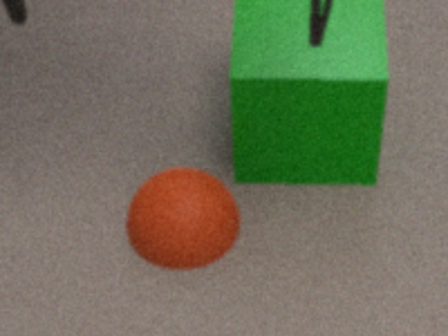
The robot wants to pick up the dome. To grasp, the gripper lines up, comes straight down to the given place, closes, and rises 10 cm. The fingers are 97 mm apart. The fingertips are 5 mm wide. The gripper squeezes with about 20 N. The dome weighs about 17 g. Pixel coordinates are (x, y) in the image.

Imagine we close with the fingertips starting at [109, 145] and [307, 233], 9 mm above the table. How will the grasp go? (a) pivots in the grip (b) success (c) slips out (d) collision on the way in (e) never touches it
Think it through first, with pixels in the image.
Way in: clear.
The fingers overlap it by 11 mm from their tips.
They meet a corner or a slope.
That's too steep for friction to hold.
Answer: c
